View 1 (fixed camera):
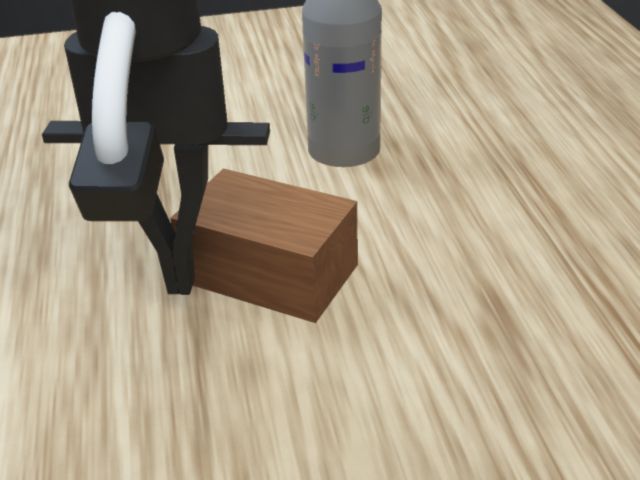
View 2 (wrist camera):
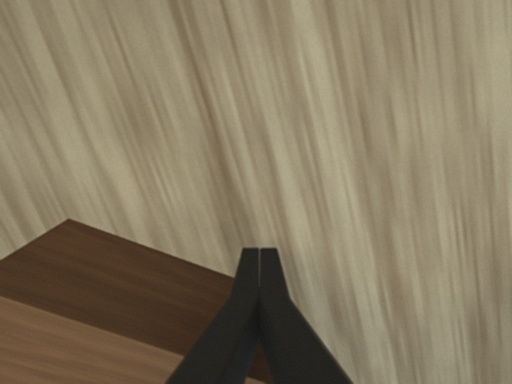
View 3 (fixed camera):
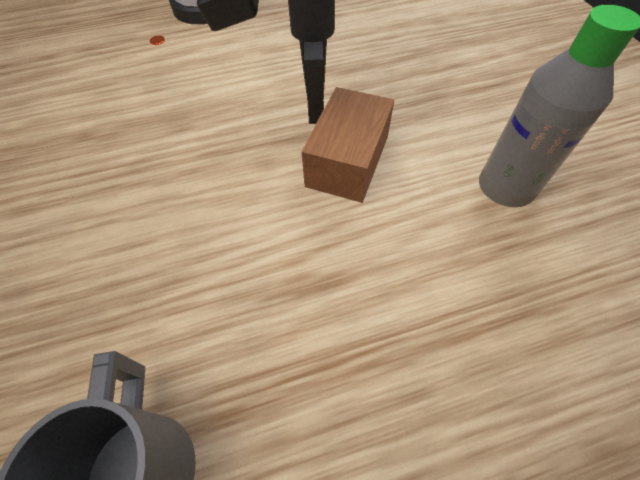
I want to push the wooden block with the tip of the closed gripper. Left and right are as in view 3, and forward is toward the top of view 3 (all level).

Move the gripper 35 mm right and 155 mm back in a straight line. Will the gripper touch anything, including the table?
Yes.
